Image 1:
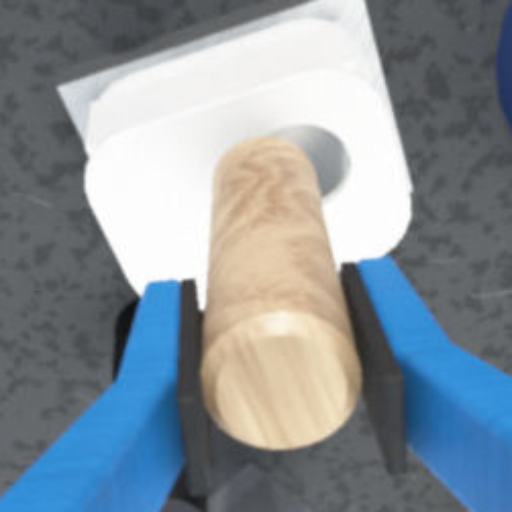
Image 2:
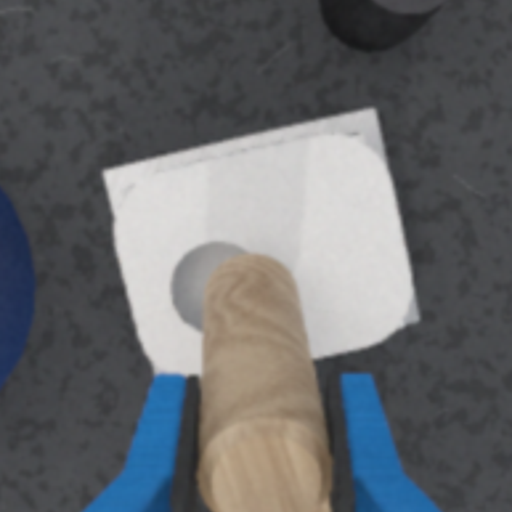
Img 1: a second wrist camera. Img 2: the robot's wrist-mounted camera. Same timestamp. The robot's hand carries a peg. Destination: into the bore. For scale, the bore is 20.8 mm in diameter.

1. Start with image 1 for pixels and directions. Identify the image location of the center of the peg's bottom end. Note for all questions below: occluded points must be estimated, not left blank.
(263, 182)
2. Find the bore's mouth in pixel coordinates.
(298, 170)
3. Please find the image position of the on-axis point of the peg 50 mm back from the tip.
(273, 303)
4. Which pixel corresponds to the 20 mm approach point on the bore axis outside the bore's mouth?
(311, 228)
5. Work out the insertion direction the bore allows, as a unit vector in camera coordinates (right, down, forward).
[-0.04, -0.59, 0.81]
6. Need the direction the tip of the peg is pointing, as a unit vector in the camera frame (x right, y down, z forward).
[0.02, -0.41, 0.91]
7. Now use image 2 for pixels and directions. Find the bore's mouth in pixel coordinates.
(217, 289)
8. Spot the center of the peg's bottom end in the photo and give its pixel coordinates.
(251, 294)
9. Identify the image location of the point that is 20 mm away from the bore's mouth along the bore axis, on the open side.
(213, 306)
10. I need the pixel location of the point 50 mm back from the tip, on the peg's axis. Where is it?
(260, 408)
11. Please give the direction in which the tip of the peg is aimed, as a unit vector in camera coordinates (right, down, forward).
[-0.02, -0.43, 0.90]
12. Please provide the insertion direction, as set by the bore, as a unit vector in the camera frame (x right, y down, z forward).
[0.02, -0.23, 0.97]
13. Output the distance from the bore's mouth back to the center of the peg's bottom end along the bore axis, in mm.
4 mm
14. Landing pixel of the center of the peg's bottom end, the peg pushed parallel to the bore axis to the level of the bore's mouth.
(251, 291)
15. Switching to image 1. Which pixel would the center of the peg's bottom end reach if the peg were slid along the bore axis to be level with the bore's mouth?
(261, 171)
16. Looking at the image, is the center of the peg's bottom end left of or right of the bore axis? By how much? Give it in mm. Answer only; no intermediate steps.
left, 7 mm
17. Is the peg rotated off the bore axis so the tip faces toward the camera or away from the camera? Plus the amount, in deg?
away, 12.2°
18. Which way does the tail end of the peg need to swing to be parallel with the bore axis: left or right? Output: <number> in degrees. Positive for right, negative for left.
+1.0
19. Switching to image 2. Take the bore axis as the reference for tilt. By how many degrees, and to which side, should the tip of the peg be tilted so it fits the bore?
2.3° to the right
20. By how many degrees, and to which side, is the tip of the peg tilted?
2.3° to the left
